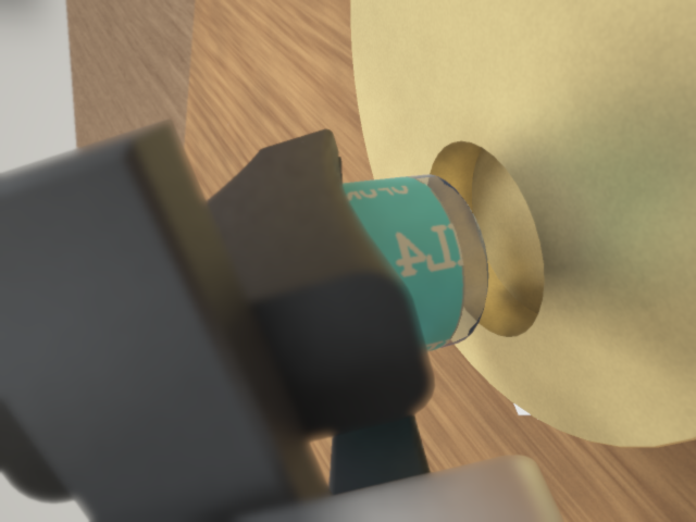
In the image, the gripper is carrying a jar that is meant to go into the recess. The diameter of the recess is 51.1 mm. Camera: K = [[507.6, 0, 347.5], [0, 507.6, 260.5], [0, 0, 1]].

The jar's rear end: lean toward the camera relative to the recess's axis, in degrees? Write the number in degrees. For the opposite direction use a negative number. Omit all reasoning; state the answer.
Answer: 9
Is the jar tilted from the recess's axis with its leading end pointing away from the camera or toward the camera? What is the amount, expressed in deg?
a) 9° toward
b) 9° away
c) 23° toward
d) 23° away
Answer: b
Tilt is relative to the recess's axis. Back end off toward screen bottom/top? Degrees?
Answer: Toward screen top, 6°
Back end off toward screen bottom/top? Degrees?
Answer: Toward screen top, 6°
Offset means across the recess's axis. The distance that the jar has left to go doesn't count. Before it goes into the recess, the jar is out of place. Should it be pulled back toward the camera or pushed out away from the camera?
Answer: Pushed out
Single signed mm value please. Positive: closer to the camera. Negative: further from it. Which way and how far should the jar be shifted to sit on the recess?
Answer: -1.1
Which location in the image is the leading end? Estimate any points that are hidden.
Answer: [438, 259]
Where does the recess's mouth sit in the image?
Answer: [475, 241]
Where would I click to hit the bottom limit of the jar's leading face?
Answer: [455, 334]
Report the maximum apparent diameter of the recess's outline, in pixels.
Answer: 203 px
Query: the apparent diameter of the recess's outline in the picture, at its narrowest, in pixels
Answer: 102 px
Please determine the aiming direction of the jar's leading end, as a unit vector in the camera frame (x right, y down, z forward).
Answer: [0.91, -0.16, 0.39]
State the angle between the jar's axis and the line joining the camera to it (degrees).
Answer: 57°
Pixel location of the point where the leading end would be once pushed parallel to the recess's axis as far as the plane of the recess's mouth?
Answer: [479, 245]
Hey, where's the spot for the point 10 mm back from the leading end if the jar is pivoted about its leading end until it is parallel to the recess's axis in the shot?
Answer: [401, 270]
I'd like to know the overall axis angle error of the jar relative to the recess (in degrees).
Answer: 11°
